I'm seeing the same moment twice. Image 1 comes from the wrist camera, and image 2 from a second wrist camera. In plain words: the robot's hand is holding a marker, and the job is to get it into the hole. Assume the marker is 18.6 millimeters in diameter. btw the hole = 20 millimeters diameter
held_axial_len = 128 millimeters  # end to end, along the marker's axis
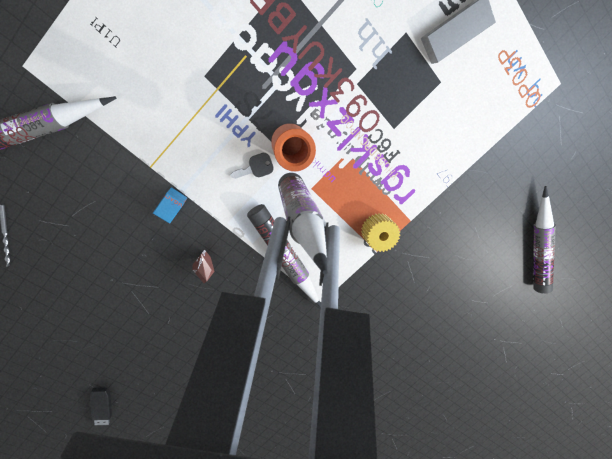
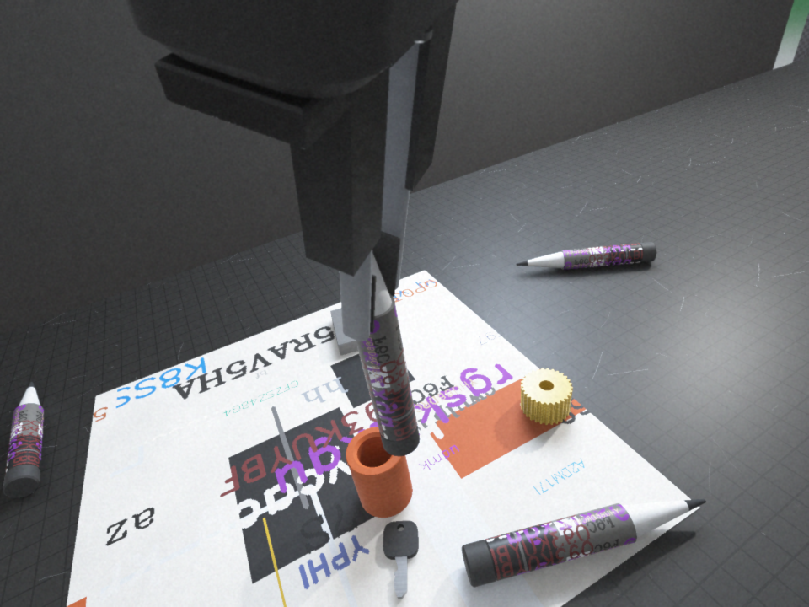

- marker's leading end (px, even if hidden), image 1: (290, 184)
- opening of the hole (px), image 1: (295, 150)
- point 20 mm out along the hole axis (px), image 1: (298, 155)
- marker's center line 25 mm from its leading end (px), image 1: (294, 194)
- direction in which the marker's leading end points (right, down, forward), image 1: [-0.15, -0.38, 0.91]
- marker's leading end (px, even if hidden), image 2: (401, 441)
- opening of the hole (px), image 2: (374, 449)
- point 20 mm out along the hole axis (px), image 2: (367, 425)
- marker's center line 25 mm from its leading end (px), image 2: (394, 407)
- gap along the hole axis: 20.2 mm
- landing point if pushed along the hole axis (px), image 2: (406, 465)
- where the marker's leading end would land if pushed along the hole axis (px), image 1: (288, 178)
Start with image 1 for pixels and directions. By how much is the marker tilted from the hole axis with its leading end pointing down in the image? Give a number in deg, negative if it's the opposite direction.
0
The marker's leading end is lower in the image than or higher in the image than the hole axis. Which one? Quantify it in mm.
lower, 20.8 mm
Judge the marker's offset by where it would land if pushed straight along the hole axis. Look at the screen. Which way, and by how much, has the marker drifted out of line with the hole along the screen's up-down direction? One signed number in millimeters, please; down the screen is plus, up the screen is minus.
+20.8 mm
